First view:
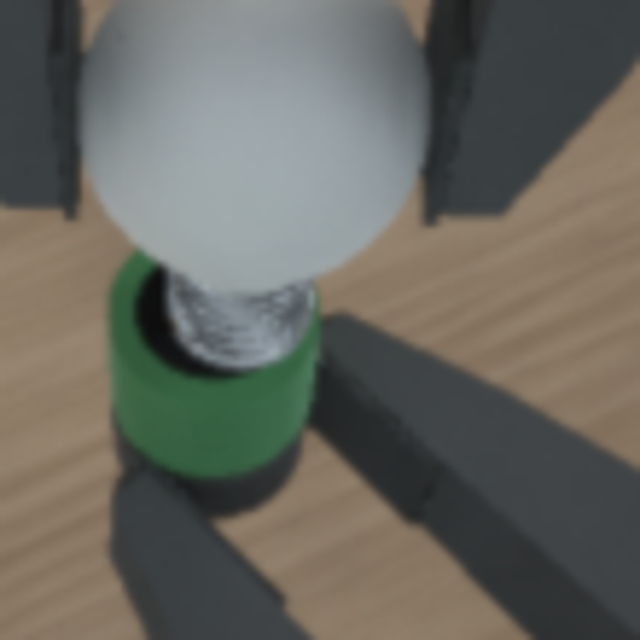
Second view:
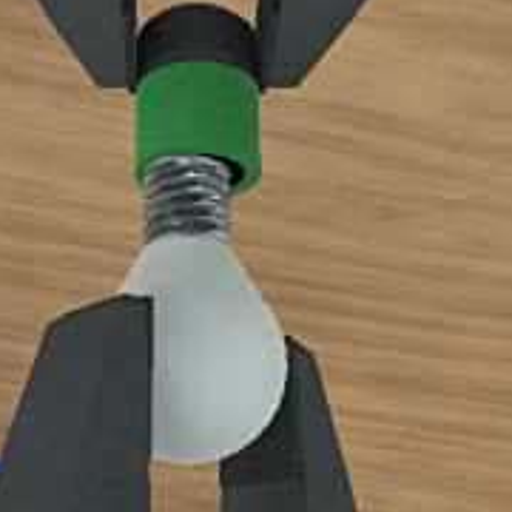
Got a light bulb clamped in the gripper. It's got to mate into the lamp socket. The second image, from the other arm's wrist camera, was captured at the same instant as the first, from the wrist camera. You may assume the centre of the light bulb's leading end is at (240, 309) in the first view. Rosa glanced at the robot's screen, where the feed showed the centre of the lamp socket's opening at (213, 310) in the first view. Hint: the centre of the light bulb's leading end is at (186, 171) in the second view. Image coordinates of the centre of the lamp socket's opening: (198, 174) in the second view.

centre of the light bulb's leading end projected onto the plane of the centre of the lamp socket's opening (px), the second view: (186, 170)
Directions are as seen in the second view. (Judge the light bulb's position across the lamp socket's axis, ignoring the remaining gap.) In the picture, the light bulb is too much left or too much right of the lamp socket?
Too much left
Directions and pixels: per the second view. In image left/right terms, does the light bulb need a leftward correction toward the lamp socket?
No
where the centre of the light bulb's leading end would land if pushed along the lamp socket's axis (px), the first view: (240, 310)
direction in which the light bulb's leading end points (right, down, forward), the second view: [0.00, -0.92, 0.40]
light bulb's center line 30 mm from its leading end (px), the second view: (188, 388)
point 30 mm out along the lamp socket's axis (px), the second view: (200, 389)
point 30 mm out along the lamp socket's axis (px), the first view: (224, 83)
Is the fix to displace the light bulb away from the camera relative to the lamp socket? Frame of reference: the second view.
Yes
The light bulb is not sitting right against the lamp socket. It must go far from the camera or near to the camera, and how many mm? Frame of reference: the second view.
Far from the camera, by 1.5 mm.
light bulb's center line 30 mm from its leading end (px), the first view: (254, 81)
